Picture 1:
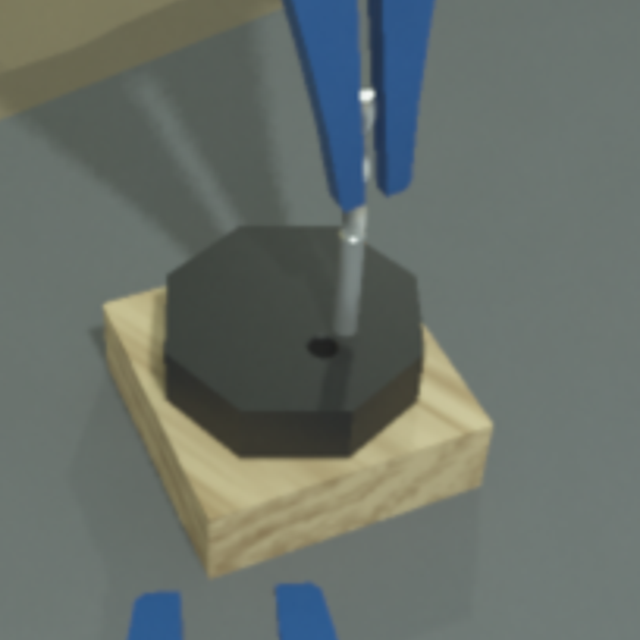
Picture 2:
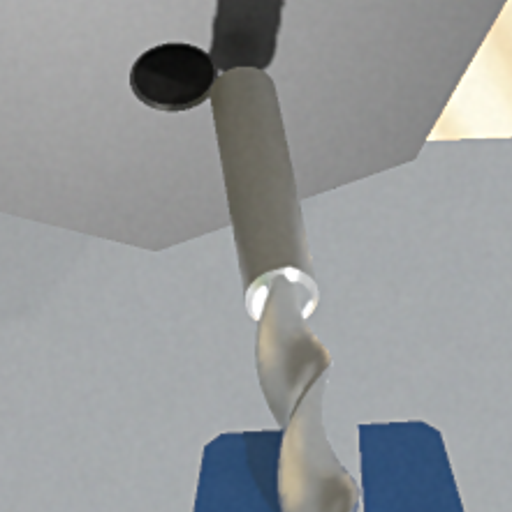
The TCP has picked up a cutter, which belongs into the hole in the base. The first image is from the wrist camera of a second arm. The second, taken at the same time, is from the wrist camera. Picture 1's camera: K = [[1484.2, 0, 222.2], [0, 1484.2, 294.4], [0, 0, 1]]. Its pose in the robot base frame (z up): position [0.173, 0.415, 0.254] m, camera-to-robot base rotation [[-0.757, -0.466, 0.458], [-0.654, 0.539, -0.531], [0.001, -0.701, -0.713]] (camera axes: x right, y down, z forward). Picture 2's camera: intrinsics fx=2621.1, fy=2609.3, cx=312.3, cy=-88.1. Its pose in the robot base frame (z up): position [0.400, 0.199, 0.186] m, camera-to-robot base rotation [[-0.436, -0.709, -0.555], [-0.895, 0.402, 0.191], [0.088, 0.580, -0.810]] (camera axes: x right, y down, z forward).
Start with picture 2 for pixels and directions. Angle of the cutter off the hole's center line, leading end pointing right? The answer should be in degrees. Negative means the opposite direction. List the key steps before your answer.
Leading end at (242, 90)
30 mm back along its center line: (292, 355)
If it were straight, that would be at (273, 386)
The difference has a component of 21.9 px right
At about 15.67 px/mm, that's 21.9 / 15.67 = 1.4 mm
Its rear end leans asin(1.4 / 30) = 3° that way, so its leading end points left
Answer: -3

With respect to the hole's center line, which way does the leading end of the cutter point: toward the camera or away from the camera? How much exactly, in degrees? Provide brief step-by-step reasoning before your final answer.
If it were straight, the cutter would be seen about 40° from end-on
It's seen about 35° from end-on
Its rear end leans 40 - 35 = 5° toward the camera, so its leading end points away from the camera
Answer: away, 5 degrees
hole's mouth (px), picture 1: (322, 346)
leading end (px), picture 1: (344, 330)
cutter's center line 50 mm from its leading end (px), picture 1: (361, 119)
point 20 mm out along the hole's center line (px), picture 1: (328, 275)
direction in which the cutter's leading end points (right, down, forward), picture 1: [-0.01, 0.77, 0.64]
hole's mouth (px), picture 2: (174, 77)
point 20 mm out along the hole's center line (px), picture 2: (187, 262)
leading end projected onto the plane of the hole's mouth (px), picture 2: (240, 70)
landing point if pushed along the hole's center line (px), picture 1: (344, 338)
